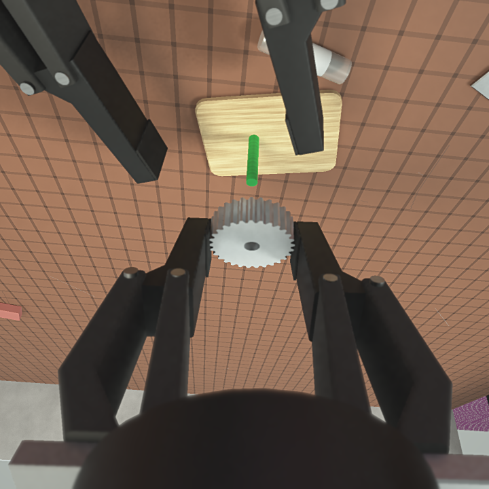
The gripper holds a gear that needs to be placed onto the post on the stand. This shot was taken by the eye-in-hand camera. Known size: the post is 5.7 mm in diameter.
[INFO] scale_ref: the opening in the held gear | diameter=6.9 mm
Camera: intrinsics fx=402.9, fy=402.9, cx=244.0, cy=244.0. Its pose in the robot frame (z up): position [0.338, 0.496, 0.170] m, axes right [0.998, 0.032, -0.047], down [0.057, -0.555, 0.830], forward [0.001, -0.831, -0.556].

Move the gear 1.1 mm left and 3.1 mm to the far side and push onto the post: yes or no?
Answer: Yes. It's already straight, so go ahead.

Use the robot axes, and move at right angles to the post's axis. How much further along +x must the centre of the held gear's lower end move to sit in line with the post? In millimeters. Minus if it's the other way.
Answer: -1.1

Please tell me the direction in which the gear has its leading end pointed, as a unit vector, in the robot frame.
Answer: [-0.02, 0.00, -1.00]

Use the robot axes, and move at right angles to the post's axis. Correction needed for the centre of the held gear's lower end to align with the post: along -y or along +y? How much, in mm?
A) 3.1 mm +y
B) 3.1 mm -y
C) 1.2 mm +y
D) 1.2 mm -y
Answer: B

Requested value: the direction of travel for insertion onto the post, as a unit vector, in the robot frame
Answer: [0.00, 0.00, -1.00]
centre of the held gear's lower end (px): (252, 223)
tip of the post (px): (251, 182)
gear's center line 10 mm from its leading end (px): (251, 242)
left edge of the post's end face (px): (246, 182)
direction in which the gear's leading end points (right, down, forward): [0.03, -0.83, 0.56]
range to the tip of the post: 19.9 cm
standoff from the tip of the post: 27.4 mm
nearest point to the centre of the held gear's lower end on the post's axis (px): (249, 227)
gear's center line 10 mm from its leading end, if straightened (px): (251, 242)
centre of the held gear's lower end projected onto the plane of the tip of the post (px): (254, 178)
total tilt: 1°
